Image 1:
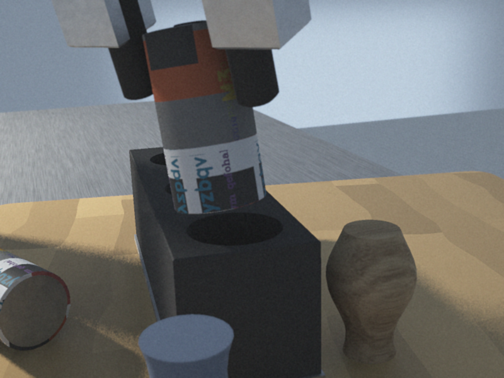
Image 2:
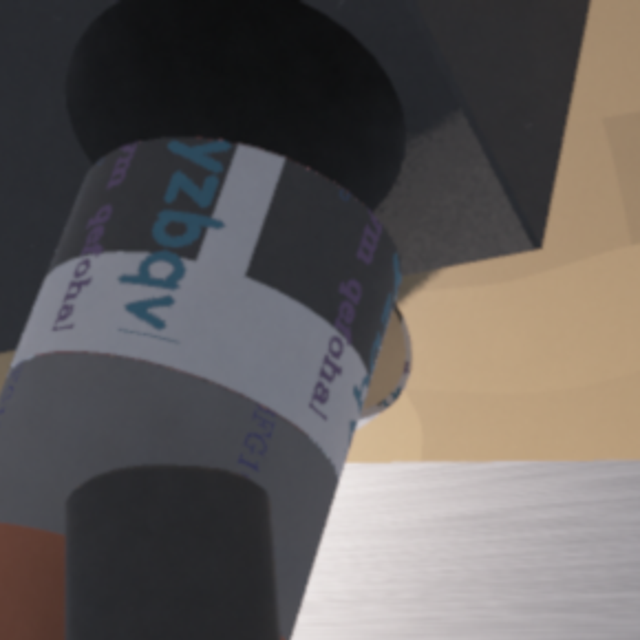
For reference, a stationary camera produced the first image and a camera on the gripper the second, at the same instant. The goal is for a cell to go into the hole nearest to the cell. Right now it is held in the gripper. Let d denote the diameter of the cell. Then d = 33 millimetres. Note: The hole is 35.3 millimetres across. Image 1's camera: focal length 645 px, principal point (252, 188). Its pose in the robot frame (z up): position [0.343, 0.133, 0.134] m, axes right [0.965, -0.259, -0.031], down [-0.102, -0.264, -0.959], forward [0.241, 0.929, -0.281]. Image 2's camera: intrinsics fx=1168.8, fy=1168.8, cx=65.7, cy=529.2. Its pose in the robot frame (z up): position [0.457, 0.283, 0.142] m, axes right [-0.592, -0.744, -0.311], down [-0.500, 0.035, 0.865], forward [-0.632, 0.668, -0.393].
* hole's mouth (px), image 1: (234, 227)
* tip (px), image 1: (220, 201)
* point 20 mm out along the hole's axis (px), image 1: (232, 174)
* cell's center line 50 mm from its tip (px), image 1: (196, 59)
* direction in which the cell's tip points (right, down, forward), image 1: [0.16, 0.97, 0.20]
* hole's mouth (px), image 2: (229, 130)
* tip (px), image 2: (237, 242)
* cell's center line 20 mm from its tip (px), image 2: (175, 419)
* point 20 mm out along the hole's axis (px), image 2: (175, 283)
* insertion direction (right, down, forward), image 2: [0.31, -0.87, 0.39]
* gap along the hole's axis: 10.9 mm
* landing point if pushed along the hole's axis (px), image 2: (264, 161)
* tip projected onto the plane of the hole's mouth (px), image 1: (222, 230)
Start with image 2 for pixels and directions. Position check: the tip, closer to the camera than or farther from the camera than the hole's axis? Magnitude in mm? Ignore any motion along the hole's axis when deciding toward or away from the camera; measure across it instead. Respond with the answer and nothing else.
farther, 2.7 mm
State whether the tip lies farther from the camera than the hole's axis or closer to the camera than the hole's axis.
farther
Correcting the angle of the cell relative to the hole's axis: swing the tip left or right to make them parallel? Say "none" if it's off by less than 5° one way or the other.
none
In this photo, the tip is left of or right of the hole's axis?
right
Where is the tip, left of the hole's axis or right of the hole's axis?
right
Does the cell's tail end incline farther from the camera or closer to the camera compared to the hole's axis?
farther
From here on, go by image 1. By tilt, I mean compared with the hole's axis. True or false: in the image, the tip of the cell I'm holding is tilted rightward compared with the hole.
True
